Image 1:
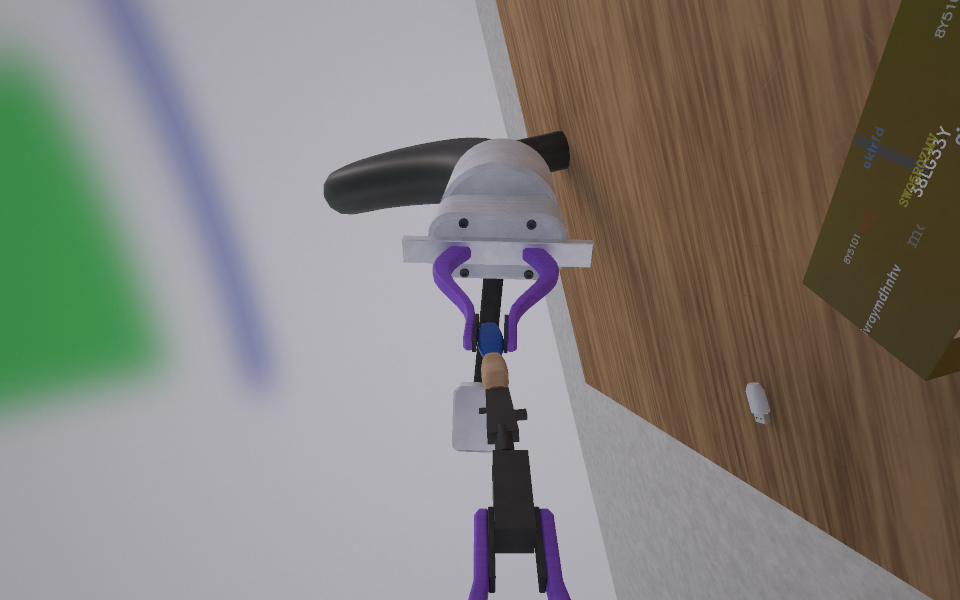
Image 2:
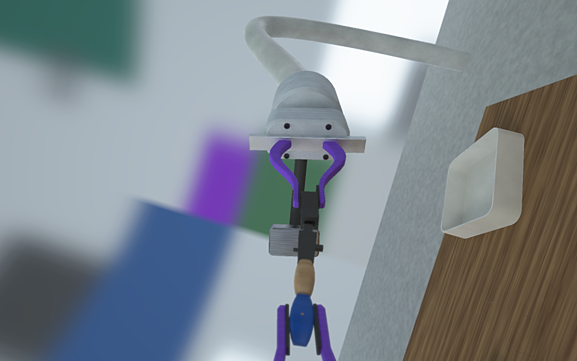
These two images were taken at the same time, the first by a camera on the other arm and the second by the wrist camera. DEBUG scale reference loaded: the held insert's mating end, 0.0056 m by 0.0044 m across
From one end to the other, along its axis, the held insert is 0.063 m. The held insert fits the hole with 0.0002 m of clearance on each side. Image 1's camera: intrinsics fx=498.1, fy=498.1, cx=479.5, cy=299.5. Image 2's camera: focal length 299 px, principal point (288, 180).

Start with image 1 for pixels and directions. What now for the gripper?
Tilt the held insert's back end 4° right and 2° away from the camera, pivoting on its tip. Twist it 3° counterclockwise, as seen from its back end. Move the held insert 1.0 mm right and 0.8 mm towards the camera. Then guide it straight in.

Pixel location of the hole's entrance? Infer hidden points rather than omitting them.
(509, 461)

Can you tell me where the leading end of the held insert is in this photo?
(505, 454)

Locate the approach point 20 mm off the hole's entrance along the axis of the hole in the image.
(506, 410)

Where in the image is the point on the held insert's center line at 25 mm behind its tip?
(497, 393)

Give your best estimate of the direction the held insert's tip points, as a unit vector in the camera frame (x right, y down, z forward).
[0.06, 0.54, -0.84]

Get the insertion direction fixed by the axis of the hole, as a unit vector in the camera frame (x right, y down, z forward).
[0.00, 0.52, -0.86]

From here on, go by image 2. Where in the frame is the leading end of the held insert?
(308, 226)

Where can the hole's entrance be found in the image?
(309, 223)

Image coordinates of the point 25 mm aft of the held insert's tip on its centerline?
(305, 262)

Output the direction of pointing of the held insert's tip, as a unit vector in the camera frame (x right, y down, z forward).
[0.10, -0.57, 0.82]

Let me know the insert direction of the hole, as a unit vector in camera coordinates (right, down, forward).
[0.04, -0.54, 0.84]

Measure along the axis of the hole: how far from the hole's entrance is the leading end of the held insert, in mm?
3.0 mm

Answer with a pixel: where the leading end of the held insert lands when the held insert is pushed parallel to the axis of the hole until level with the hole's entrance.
(308, 222)

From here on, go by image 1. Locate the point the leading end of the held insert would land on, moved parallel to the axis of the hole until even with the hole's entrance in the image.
(506, 463)

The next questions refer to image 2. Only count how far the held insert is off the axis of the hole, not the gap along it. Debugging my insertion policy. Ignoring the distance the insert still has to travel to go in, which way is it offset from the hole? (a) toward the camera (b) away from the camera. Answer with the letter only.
a

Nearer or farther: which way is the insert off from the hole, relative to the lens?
Nearer

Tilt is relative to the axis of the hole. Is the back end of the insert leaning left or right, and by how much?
Left, 4°

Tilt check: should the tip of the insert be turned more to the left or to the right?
left

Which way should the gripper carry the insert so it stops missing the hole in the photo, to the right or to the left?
It should carry it to the right.

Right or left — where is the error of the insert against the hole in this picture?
Left
